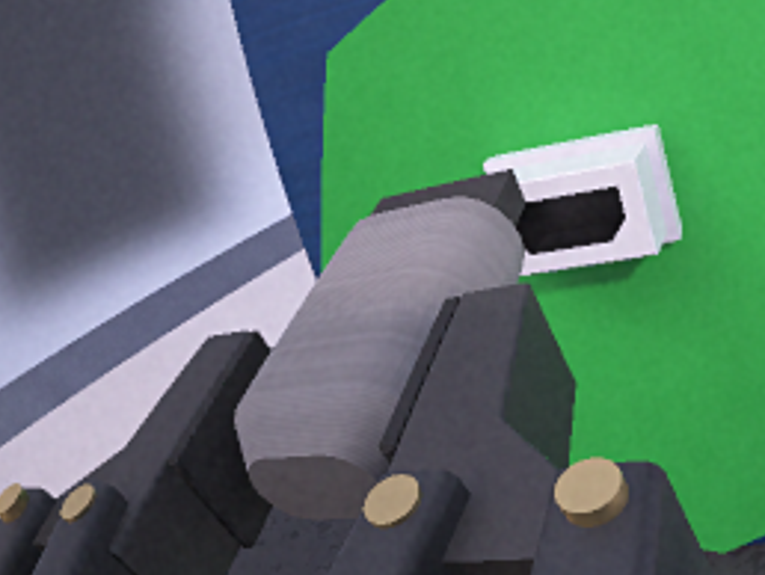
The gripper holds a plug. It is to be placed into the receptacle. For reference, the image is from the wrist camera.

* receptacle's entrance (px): (564, 222)
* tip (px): (456, 209)
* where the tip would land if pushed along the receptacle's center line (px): (515, 156)
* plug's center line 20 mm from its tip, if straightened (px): (396, 266)
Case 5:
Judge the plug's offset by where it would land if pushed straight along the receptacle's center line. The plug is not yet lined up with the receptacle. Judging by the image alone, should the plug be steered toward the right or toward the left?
Toward the right
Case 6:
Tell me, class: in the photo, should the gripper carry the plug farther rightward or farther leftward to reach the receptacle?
It should carry it farther rightward.
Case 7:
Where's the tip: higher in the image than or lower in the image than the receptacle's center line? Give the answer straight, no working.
higher
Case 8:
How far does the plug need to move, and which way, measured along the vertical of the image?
11.8 mm toward the bottom
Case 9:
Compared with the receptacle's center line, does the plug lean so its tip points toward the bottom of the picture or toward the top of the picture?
up
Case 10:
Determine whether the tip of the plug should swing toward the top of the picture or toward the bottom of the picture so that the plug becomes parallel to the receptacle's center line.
down
